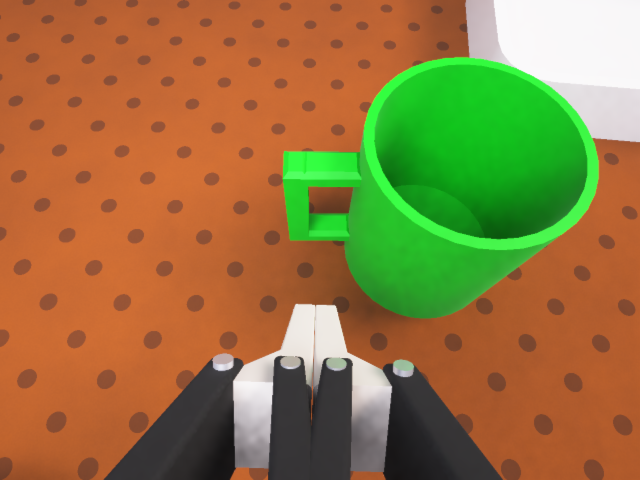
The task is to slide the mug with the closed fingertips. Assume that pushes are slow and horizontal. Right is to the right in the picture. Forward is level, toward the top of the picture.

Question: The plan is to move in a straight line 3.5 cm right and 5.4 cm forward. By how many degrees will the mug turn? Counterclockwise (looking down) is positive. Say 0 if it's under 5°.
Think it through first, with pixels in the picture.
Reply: The push goes from [314, 337] to [408, 193].
In the picture, it goes mostly up.
The center of mass is at [423, 212]. Projected to the push's height, it's at [441, 179].
The push's line passes left of the center of mass.
Pushing up, left of the center of mass, turns it clockwise.
Answer: -12

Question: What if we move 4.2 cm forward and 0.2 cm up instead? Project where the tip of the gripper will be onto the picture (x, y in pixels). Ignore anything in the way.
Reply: [315, 217]

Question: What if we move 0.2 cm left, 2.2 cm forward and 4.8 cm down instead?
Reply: [310, 306]
